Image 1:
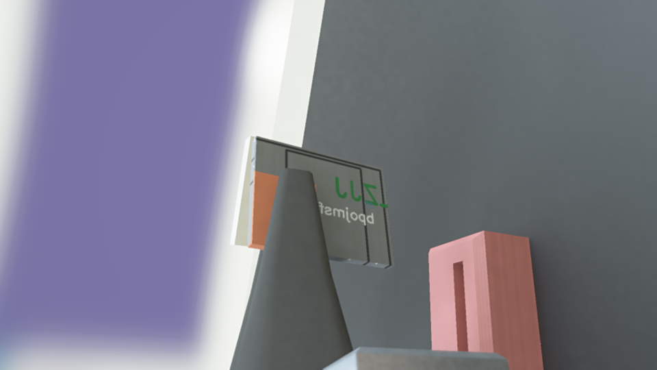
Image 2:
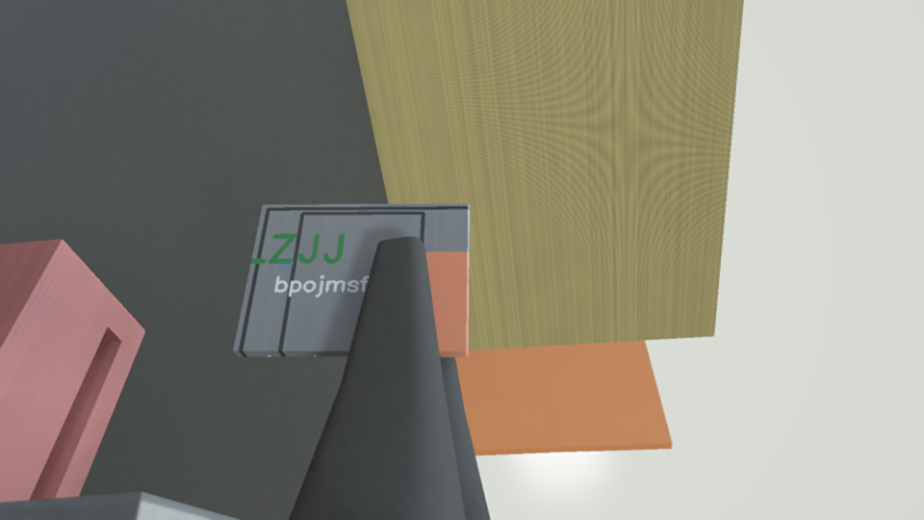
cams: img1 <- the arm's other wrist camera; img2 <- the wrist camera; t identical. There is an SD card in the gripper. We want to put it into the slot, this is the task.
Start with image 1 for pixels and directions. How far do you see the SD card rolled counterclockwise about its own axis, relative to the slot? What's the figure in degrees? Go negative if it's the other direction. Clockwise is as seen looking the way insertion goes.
10
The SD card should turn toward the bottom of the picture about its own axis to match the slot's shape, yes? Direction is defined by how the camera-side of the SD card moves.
yes
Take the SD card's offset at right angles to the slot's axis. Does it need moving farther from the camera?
No.
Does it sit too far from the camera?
Yes.
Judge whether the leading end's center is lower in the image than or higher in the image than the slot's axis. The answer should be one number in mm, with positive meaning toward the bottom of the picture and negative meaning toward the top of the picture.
-20.7
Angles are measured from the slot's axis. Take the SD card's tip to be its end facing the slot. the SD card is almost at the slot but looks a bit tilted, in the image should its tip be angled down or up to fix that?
its tip should be angled up.
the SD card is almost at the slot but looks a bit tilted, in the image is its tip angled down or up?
its tip is angled down.
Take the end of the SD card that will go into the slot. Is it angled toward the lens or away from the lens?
Away from the lens
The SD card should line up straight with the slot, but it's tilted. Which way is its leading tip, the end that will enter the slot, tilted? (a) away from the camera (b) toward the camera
a
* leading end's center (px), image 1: (386, 216)
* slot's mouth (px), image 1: (461, 319)
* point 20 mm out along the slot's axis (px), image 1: (380, 313)
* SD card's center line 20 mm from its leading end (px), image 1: (306, 199)
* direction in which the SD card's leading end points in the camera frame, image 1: [0.88, 0.20, 0.43]
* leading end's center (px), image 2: (249, 276)
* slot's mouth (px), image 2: (78, 417)
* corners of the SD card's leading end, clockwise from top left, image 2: (261, 204), (265, 212), (236, 356), (231, 350)
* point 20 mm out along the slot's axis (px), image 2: (224, 410)
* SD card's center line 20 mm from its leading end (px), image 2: (386, 276)
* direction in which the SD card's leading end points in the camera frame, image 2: [-1.00, 0.00, 0.04]
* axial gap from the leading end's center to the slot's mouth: 18.3 mm
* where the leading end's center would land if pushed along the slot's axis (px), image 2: (133, 285)
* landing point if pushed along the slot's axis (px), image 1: (454, 227)
